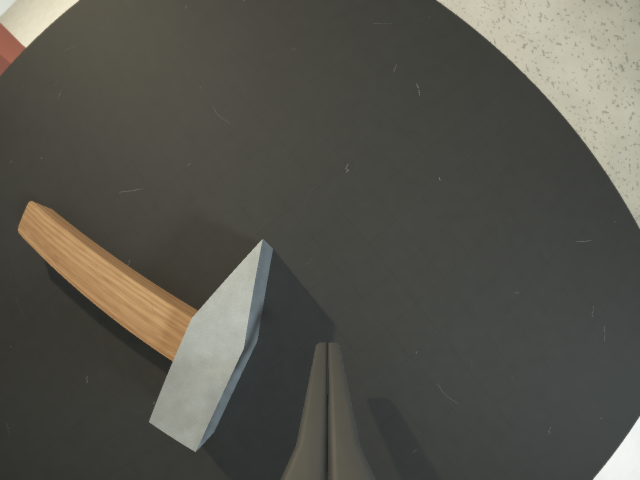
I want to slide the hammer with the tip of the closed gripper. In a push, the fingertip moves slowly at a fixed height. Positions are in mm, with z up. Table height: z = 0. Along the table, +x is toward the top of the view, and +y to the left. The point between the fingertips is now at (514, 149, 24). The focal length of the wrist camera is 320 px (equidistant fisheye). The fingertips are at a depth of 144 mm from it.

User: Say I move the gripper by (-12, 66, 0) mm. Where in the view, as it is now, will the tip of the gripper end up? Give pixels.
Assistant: (195, 362)

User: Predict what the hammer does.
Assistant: It slides along with almost no turn.
